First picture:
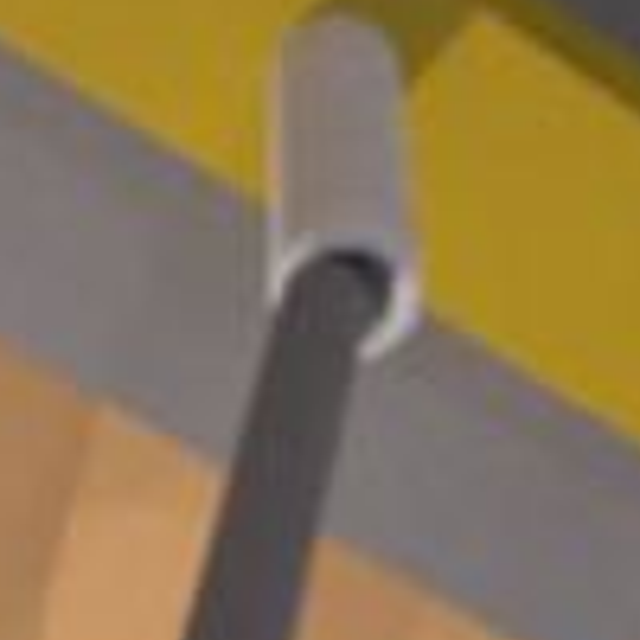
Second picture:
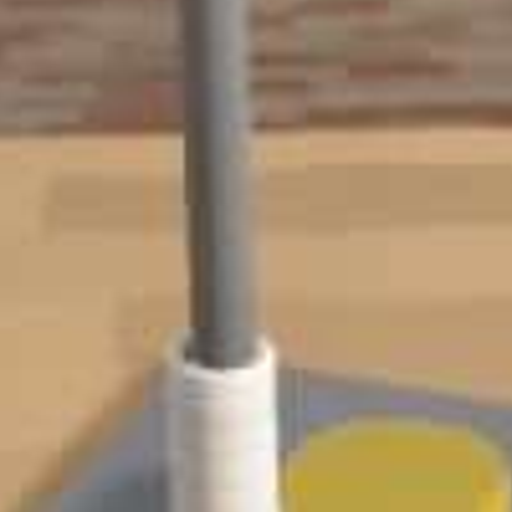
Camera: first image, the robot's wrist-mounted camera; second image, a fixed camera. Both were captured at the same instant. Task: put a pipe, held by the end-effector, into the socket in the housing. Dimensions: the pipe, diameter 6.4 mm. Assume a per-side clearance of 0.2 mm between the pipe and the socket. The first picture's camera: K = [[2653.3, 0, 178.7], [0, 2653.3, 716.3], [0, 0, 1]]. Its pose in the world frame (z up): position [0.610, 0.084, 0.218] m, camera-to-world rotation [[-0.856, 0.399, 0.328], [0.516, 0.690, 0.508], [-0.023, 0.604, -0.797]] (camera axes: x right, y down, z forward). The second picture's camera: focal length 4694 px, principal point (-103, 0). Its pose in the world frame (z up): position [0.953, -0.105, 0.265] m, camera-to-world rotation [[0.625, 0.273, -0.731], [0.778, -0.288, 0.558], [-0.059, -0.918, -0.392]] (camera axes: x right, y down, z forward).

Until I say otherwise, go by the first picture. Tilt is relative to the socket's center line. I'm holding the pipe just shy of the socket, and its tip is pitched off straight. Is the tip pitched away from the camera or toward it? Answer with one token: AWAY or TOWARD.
AWAY

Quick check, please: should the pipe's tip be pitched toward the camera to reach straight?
Yes

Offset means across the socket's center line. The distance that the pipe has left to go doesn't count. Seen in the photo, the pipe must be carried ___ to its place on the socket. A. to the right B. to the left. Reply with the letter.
A

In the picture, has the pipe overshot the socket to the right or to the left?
It has overshot to the left.

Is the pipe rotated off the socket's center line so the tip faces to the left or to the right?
right

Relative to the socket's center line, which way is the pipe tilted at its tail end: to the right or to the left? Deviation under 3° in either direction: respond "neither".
left

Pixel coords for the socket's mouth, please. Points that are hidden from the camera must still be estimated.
(347, 296)

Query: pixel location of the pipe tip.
(324, 303)

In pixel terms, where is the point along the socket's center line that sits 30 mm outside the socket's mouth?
(360, 532)

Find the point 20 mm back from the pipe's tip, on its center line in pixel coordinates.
(288, 444)

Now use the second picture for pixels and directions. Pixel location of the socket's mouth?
(219, 349)

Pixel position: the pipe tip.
(224, 351)

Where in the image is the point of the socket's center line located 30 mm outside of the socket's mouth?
(209, 67)

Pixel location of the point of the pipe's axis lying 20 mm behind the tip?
(218, 178)

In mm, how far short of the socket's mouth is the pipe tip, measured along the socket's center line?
0.6 mm

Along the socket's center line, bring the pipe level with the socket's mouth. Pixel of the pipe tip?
(224, 356)

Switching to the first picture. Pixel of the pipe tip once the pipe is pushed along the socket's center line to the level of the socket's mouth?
(324, 299)
